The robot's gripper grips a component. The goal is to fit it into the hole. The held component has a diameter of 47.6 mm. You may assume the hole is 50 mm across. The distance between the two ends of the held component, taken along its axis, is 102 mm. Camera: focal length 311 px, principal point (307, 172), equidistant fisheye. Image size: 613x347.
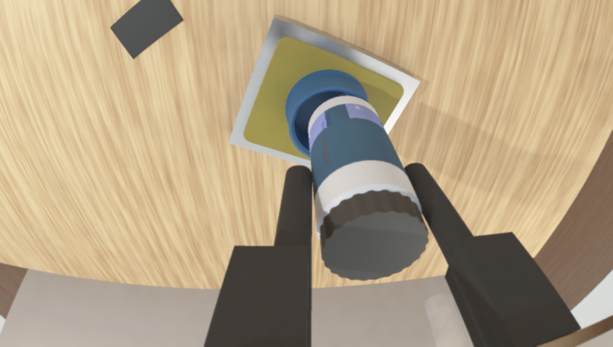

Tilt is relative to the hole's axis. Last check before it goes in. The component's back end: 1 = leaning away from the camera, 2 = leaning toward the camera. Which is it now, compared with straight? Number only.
2
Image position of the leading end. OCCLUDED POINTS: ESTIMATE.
(344, 127)
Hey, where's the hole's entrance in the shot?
(332, 126)
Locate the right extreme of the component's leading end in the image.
(375, 119)
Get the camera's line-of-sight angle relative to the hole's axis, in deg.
31 deg
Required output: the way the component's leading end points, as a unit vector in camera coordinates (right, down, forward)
[-0.04, -0.60, 0.80]
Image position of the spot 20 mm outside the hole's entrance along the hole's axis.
(336, 143)
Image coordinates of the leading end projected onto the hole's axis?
(332, 128)
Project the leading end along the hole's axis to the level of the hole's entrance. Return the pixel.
(343, 126)
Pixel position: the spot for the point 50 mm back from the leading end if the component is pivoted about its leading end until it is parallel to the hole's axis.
(358, 175)
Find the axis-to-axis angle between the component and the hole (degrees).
2 deg
